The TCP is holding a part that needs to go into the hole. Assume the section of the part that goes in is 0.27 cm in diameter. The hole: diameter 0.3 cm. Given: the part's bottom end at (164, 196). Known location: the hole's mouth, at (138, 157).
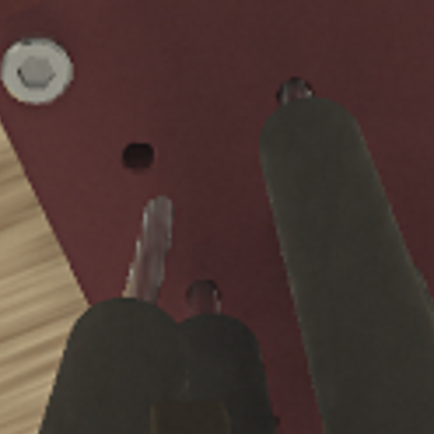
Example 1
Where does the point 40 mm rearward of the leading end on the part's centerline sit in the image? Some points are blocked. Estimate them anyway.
(116, 406)
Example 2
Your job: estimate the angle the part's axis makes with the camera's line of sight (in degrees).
21.3°
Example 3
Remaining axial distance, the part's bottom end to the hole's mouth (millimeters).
5.4 mm
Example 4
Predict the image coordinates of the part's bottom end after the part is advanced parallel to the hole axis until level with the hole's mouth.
(161, 170)
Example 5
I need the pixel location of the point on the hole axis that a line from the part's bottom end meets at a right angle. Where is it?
(140, 181)
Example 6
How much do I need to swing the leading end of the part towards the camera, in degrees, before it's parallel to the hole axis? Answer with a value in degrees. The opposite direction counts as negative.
+5.6
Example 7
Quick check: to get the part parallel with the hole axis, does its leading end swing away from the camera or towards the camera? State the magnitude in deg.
Towards, 5.6°
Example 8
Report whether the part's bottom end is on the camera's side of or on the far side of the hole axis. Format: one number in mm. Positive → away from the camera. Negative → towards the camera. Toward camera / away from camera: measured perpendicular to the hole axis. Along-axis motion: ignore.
+1.6
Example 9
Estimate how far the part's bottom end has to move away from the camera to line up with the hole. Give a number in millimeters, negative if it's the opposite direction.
-1.6
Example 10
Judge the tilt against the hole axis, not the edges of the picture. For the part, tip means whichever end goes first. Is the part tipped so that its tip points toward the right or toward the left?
Its tip points toward the right.
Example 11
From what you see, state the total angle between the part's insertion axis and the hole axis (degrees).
8.8°
